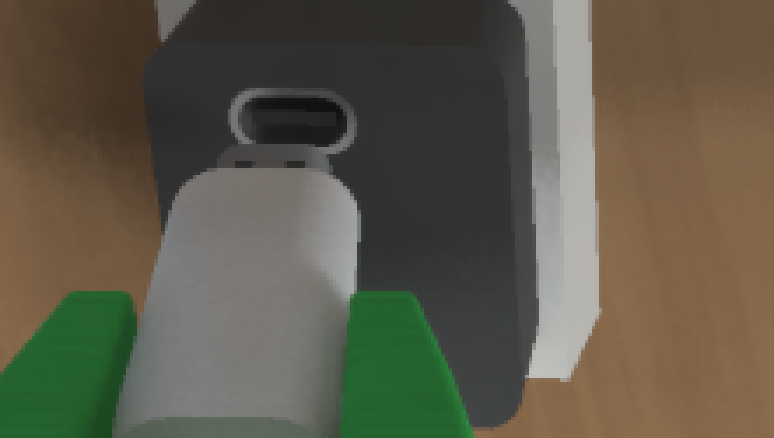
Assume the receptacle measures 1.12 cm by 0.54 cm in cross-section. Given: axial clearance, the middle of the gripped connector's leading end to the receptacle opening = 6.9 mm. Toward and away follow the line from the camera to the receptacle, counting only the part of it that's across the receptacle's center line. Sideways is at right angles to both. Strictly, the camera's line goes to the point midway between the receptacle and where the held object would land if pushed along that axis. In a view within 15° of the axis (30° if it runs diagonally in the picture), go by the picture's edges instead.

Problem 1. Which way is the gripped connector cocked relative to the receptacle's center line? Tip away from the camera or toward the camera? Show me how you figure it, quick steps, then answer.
If it were straight, the gripped connector would be seen about 31° from end-on
It's seen about 26° from end-on
Its rear end leans 31 - 26 = 5° toward the camera, so its tip points away from the camera
Final answer: Away
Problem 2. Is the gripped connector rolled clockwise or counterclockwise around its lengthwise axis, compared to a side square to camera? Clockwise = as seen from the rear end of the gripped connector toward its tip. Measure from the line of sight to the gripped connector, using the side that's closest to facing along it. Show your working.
Across its tip, its midline runs from [218, 166] to [329, 167]
Square to the camera, that would run from [218, 157] to [329, 175]
So it's rolled about 10° counterclockwise
Final answer: Counterclockwise
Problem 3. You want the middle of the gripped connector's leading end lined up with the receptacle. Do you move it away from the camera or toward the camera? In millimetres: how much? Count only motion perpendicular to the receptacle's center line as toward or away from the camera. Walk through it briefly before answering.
Tip at [274, 166], receptacle at [292, 121]
Gap along the axis ≈ 6.9 mm
Pushed straight in, it lands at [291, 135]
Its miss has a component of 12.5 px away from the camera
Scale that way ≈ 8.83 px/mm
Offset = 12.5 / 8.83 = 1.4 mm
Final answer: Toward, 1.4 mm
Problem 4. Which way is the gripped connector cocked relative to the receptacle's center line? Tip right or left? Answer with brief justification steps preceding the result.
Tip at [274, 166]
30 mm back along its center line: [246, 331]
If it were straight, that would be at [179, 334]
The difference has a component of 56.4 px right
At about 12.45 px/mm, that's 56.4 / 12.45 = 4.5 mm
Its rear end leans asin(4.5 / 30) = 9° that way, so its tip points left
Final answer: Left
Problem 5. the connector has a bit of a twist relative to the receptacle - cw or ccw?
cw
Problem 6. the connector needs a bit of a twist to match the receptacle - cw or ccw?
ccw
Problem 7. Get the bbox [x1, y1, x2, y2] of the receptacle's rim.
[238, 96, 347, 146]
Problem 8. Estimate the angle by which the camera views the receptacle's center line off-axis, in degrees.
29 deg
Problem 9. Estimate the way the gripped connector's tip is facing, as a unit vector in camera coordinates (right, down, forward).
[-0.01, -0.37, 0.93]
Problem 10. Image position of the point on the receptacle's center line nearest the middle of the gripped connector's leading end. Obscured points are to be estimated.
[274, 152]
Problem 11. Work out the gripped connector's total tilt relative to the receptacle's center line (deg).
10 deg
